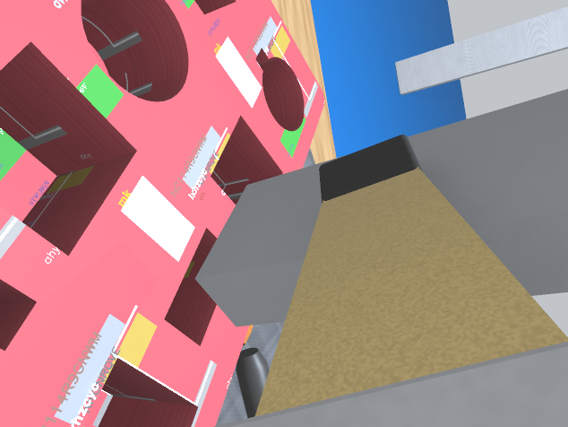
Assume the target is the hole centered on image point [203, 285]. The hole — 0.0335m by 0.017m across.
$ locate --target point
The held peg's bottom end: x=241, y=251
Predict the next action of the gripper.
Tilt the held peg's back end 4° down in the image, pivoting on its leading end. Roll it 9° counterclockwise, as seen from its back end. Shift the held peg 8 mm down in the image and 20 mm away from the camera. Then push it straight in.
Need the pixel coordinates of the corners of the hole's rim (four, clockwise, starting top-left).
x=206, y=227, x=235, y=257, x=200, y=346, x=164, y=319
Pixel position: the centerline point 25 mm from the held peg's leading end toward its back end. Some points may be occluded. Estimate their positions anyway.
x=332, y=232
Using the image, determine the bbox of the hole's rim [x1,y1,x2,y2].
[164, 227, 235, 346]
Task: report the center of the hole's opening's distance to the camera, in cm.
15.1 cm
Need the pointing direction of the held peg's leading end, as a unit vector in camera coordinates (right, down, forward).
[-0.84, 0.20, 0.51]
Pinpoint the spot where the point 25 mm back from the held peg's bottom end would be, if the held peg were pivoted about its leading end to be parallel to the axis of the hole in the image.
x=331, y=240
